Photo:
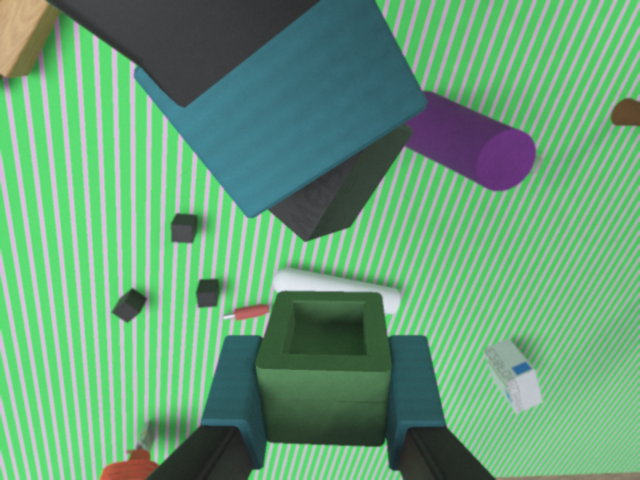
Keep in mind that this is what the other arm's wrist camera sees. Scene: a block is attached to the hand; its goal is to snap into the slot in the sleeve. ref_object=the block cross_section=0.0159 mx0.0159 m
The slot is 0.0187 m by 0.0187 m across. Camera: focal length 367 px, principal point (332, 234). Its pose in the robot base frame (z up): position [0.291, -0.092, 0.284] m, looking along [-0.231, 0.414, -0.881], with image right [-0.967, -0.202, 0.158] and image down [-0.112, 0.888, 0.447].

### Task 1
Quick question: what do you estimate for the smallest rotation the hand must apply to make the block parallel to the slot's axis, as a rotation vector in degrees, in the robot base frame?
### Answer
[6, 1, 30]
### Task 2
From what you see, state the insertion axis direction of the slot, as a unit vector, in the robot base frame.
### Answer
[-0.21, 0.98, 0.02]
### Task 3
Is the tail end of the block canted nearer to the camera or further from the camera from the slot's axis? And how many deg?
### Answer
nearer, 4 deg
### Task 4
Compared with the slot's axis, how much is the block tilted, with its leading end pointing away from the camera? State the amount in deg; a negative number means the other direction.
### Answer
4
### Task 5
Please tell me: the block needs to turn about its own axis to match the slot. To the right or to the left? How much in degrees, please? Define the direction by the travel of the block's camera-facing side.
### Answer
right, 29 deg
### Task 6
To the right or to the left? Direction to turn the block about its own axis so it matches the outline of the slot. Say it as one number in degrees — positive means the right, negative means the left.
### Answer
29
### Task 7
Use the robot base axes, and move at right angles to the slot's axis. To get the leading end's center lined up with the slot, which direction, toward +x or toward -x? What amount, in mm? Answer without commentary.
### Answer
-x, 6.2 mm
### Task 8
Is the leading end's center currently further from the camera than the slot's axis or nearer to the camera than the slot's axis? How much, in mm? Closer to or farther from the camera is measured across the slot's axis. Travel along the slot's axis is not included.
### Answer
nearer, 10.7 mm
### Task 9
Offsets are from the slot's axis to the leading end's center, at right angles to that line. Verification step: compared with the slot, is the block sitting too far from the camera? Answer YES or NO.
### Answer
NO
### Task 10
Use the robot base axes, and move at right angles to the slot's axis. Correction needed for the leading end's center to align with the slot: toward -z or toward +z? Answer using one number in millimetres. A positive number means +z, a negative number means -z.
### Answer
-10.1
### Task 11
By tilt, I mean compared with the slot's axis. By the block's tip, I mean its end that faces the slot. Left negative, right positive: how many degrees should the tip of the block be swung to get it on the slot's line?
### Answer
30°
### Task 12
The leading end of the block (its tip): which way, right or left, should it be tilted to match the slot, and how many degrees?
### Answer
Right, 30°
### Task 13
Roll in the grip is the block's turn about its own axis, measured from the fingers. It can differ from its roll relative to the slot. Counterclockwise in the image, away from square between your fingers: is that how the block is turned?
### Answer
No
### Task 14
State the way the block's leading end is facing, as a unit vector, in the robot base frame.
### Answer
[0.31, 0.95, -0.08]
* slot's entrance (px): (326, 324)
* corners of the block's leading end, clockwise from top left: (238, 184), (289, 182), (345, 228), (304, 241)
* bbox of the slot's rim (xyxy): [281, 301, 366, 354]
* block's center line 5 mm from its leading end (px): (309, 184)
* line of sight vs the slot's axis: 51 deg
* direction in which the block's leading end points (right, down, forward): [-0.50, 0.77, 0.39]
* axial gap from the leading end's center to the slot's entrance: 34.6 mm
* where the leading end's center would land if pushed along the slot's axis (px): (304, 358)
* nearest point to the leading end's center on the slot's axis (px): (323, 187)
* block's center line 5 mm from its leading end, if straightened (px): (294, 180)
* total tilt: 31 deg
